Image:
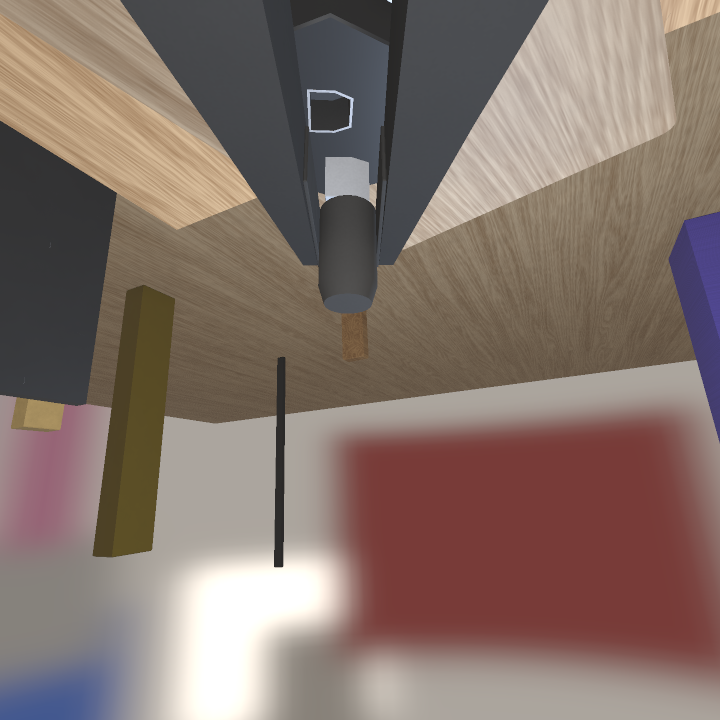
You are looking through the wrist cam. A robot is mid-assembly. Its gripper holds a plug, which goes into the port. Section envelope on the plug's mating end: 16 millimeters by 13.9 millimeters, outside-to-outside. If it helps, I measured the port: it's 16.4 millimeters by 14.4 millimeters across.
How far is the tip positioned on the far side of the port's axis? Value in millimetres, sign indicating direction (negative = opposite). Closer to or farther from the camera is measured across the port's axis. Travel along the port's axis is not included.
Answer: -3.7

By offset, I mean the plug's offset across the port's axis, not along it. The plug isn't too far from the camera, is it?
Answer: No, it isn't.

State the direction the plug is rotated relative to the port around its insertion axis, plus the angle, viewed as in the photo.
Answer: counterclockwise, 4.2°

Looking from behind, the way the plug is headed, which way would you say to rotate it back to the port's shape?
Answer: Clockwise.

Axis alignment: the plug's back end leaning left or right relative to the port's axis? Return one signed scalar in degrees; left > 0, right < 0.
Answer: 1.8

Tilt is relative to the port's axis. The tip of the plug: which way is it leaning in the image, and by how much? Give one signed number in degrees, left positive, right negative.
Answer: -1.8°

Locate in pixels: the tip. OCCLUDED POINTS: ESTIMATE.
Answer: (347, 174)

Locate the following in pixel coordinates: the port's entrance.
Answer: (330, 112)

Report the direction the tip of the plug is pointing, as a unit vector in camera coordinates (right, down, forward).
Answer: [-0.01, -0.96, 0.29]

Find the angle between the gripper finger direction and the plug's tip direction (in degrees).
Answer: 90.0°

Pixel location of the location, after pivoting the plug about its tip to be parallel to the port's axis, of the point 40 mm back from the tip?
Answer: (351, 281)

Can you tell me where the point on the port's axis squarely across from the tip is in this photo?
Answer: (332, 181)

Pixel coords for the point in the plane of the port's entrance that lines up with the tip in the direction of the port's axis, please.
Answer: (345, 103)
